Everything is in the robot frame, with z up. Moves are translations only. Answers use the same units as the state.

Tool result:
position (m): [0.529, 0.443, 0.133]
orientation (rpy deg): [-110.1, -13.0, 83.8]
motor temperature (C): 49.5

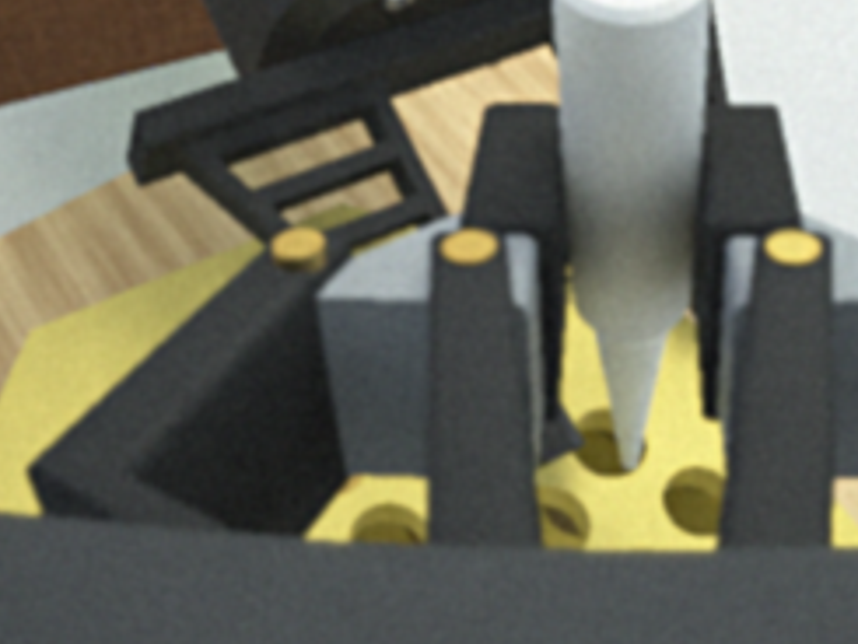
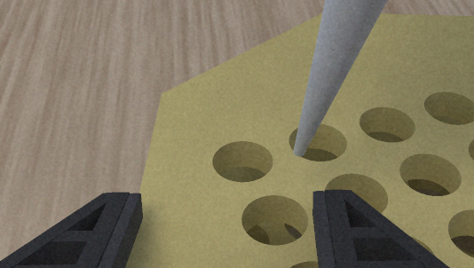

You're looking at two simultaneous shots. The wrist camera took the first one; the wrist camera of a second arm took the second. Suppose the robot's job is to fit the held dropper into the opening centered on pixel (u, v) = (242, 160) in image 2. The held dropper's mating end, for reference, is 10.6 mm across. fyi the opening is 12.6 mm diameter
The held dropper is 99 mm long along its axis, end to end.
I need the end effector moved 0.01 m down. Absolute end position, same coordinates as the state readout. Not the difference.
[0.529, 0.443, 0.123]

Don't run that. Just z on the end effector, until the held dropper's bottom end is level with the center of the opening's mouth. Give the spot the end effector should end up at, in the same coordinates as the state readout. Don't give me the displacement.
[0.529, 0.443, 0.123]

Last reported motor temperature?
49.5 C
